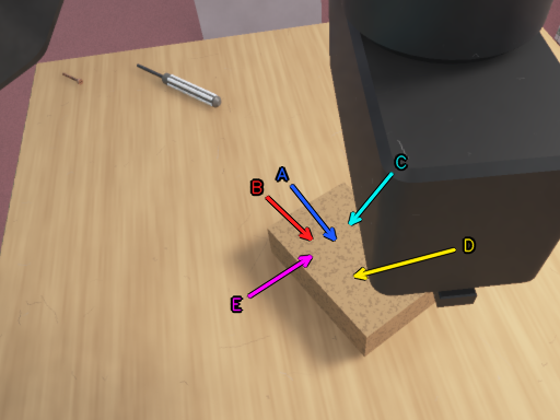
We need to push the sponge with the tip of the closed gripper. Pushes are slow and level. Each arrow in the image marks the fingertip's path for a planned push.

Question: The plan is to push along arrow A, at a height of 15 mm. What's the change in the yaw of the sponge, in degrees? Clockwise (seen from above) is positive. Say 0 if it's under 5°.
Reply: 0
